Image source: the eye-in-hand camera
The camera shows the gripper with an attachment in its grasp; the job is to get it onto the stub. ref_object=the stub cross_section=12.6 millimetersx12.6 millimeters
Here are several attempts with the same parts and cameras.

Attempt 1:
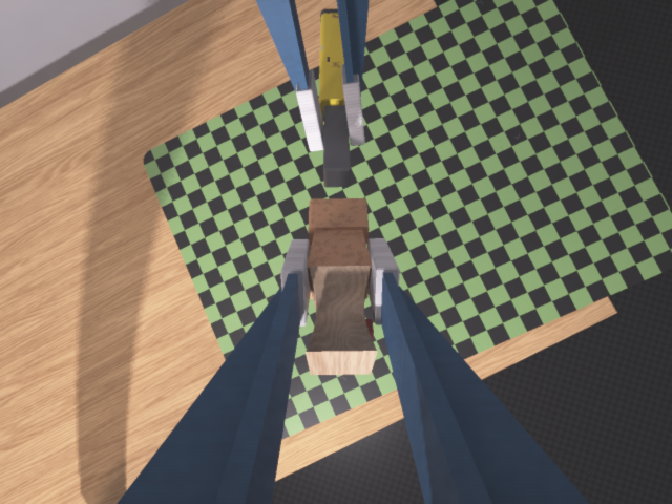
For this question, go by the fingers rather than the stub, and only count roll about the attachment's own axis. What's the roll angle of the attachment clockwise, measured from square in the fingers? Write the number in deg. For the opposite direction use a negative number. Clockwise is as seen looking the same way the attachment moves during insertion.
0

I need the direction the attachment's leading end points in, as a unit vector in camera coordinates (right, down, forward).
[-0.01, -0.84, 0.55]

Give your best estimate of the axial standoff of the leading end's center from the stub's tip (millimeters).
22.8 mm

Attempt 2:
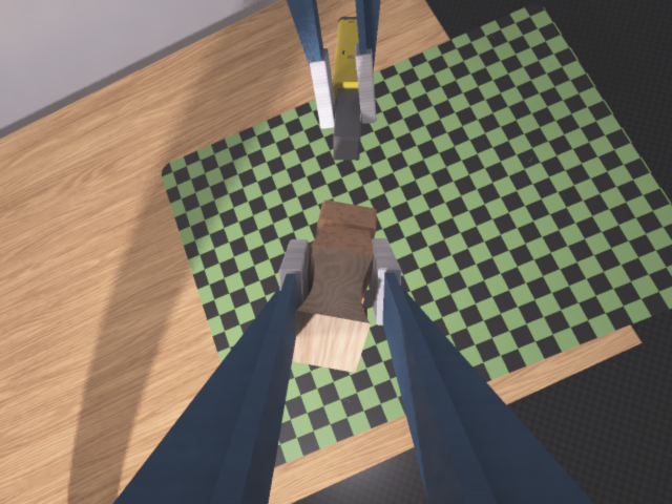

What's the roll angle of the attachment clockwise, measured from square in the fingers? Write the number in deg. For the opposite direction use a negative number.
8

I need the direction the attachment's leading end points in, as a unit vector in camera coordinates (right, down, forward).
[0.12, -0.64, 0.76]

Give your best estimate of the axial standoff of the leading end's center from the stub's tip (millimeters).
31.0 mm

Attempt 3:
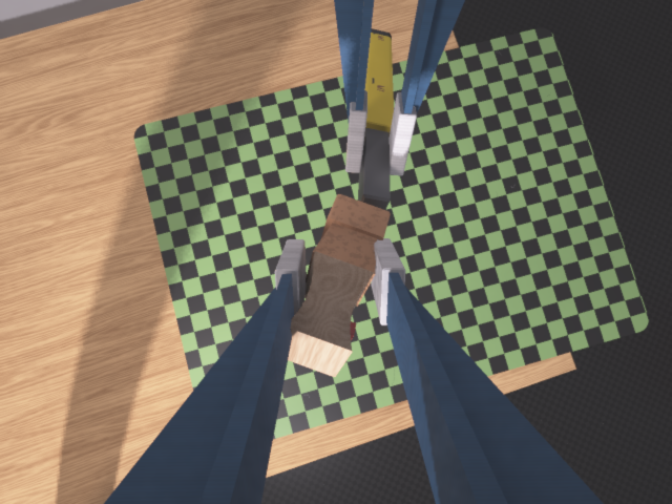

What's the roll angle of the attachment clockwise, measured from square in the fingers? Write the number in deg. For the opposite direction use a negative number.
12

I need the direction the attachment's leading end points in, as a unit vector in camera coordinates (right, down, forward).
[0.28, -0.75, 0.60]

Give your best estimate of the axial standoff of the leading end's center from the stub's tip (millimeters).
8.4 mm

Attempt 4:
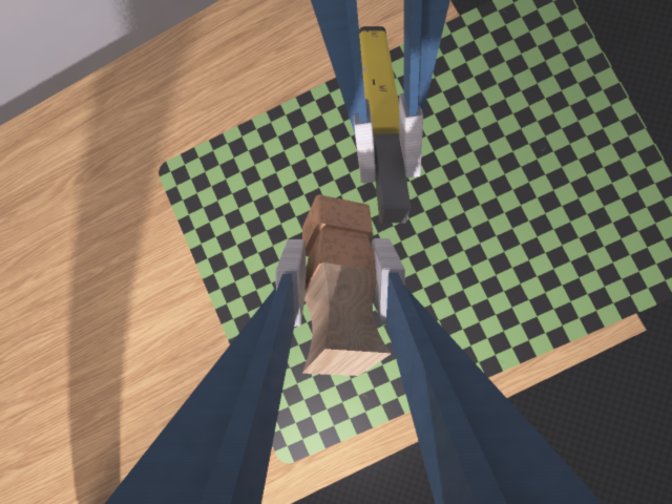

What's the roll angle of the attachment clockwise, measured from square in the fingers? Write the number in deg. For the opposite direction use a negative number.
19

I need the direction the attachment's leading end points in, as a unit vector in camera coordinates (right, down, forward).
[-0.05, -0.84, 0.55]

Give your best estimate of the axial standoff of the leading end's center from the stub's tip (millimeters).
1.6 mm

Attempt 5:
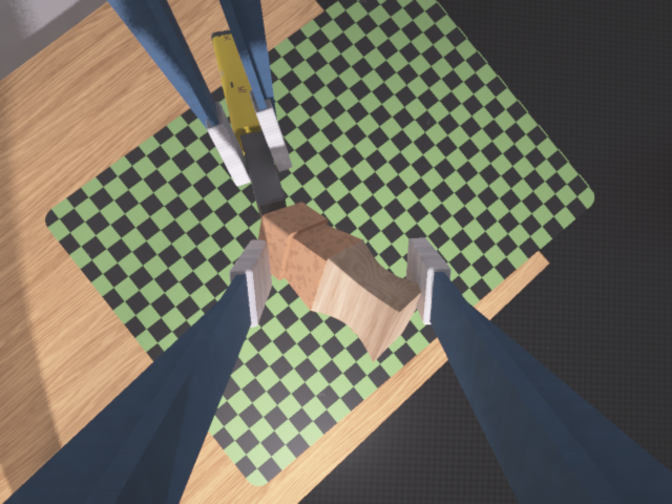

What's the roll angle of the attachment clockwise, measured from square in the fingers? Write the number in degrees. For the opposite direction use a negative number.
23

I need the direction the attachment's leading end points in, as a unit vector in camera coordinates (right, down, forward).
[-0.74, -0.54, 0.39]

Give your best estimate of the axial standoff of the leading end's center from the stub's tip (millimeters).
11.6 mm

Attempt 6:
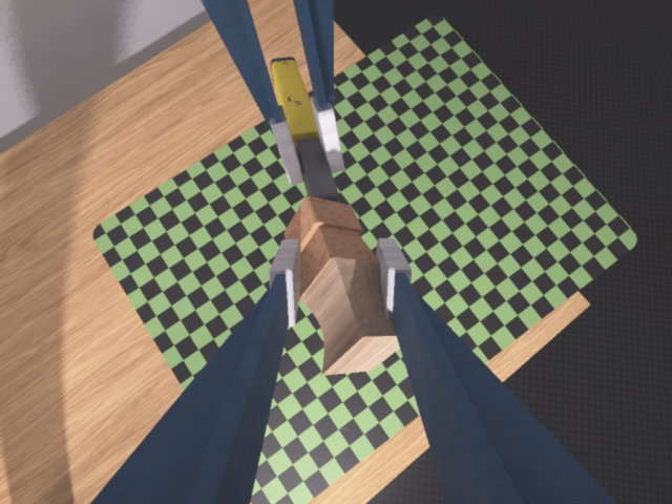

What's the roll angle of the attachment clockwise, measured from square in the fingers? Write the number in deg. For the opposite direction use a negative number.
31

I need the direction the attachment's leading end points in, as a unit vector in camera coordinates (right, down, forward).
[-0.29, -0.77, 0.57]

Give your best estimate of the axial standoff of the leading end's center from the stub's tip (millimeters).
8.1 mm

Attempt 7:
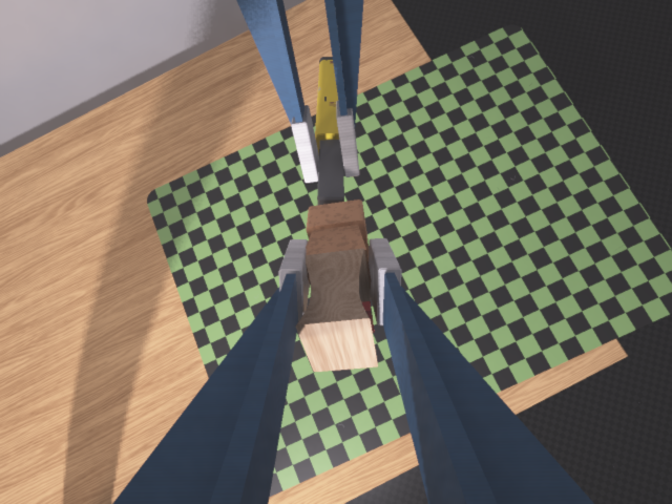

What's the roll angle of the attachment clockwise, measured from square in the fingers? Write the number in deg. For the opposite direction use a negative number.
-9

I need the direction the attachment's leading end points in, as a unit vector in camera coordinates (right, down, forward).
[0.01, -0.67, 0.74]

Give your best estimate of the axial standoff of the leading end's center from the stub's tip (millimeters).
10.8 mm

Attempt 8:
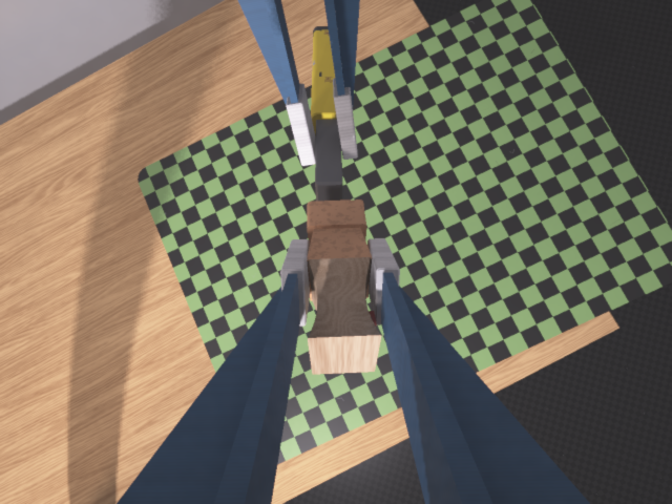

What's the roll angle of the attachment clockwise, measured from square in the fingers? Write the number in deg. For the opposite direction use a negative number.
0

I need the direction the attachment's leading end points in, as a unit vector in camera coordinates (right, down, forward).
[-0.04, -0.75, 0.65]

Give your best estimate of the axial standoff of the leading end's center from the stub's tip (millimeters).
13.3 mm
